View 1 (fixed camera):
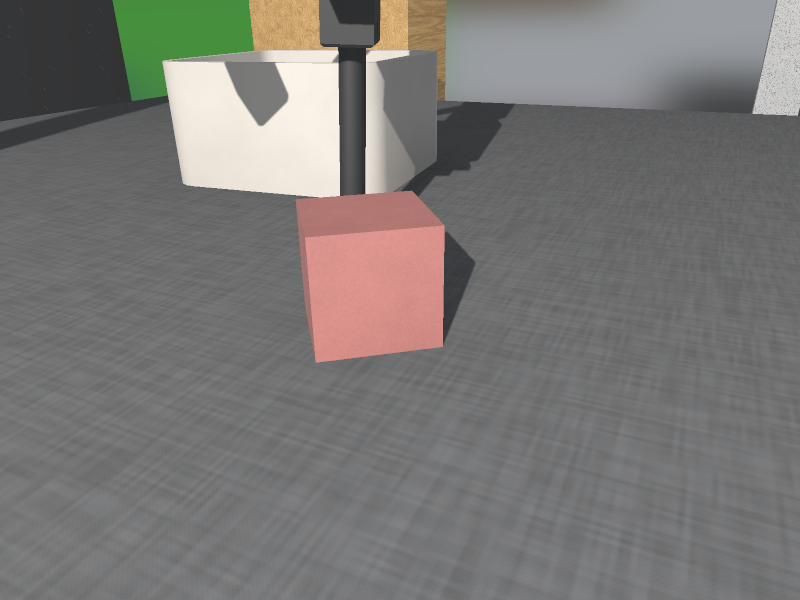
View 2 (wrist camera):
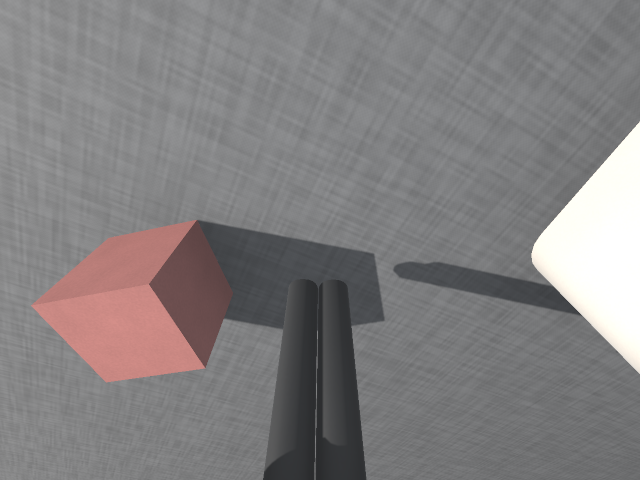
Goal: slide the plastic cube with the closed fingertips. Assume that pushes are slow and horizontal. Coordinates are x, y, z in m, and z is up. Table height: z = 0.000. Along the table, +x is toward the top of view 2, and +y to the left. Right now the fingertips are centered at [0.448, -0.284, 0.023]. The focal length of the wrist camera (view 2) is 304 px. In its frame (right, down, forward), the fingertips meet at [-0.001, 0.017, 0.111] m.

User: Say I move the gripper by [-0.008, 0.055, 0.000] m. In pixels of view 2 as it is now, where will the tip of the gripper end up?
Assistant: [173, 301]

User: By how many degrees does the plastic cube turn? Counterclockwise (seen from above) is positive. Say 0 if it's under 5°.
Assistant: 0

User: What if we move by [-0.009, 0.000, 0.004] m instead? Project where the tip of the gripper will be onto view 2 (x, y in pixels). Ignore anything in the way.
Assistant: [318, 312]

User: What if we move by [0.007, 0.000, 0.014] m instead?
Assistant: [317, 298]
